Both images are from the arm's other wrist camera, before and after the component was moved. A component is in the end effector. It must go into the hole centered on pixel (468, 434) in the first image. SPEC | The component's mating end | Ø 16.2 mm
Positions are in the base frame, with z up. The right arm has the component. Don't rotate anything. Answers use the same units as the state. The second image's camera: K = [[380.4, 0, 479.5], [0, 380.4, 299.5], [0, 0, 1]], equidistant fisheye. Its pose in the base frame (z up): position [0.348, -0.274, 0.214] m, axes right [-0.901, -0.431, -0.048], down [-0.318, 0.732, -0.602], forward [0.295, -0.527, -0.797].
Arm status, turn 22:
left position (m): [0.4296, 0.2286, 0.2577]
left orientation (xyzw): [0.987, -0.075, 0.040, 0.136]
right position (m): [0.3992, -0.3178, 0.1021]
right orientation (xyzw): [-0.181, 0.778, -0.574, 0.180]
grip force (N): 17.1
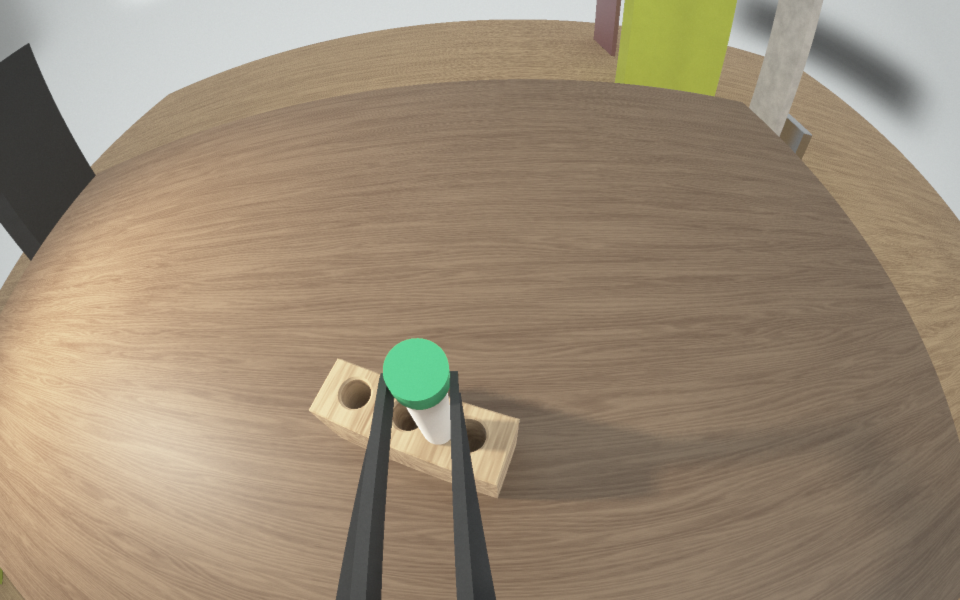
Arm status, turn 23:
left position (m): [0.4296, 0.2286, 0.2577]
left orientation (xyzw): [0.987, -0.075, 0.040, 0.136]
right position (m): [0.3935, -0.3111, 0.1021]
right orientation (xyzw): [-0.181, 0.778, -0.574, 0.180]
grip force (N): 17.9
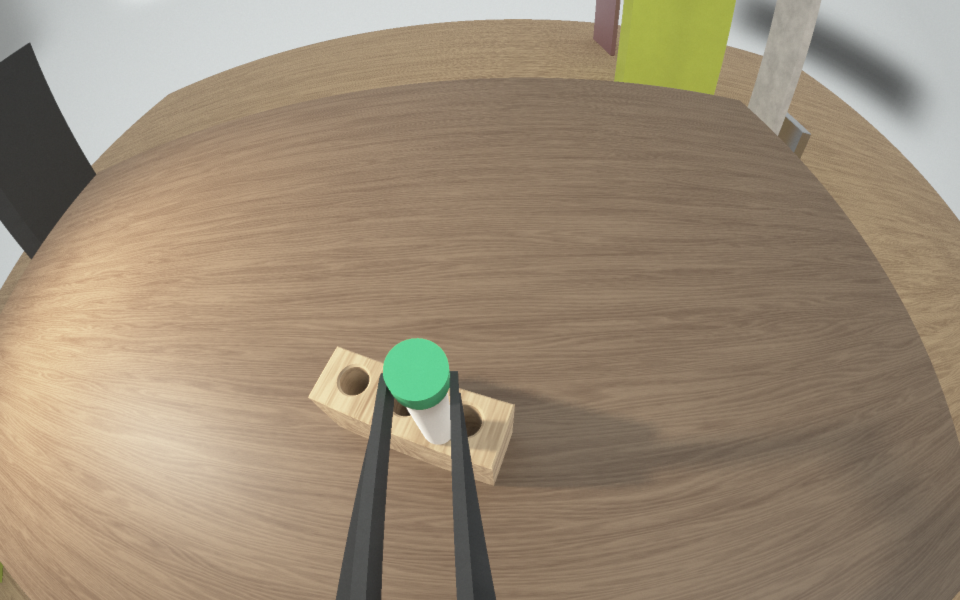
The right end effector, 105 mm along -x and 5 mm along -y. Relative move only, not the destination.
[-0.1050, -0.0050, 0.0000]
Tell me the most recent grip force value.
17.9 N
